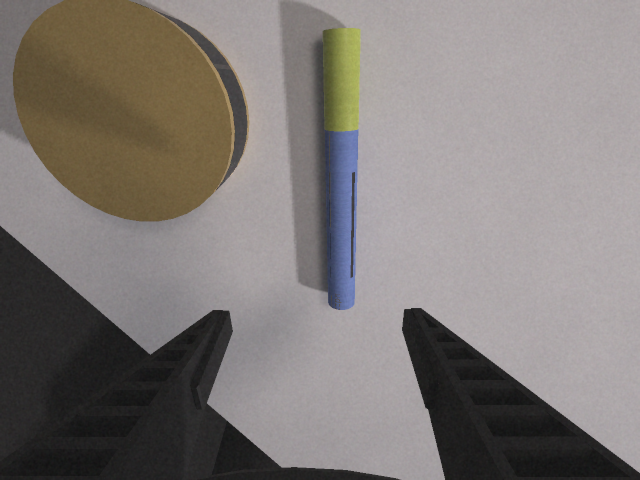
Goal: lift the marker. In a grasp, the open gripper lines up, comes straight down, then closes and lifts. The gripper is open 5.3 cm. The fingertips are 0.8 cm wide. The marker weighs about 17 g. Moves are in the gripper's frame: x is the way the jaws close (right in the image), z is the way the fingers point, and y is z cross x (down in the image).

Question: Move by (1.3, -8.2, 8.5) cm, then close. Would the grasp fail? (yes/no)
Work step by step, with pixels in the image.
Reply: Open fingertips: (283, 40) and (407, 36)
Their height above the table: 0.8 cm
Way in: clear.
The fingers overlap it by 0.9 cm from their tips.
Width at the pads: 1.5 cm
Once gripped, the pads press on it head-on.
Weight: about 17 g
Center of mass: (341, 189), 6.7 cm horizontally from the middle of where it's gripped
The pads can hold that.
Answer: no
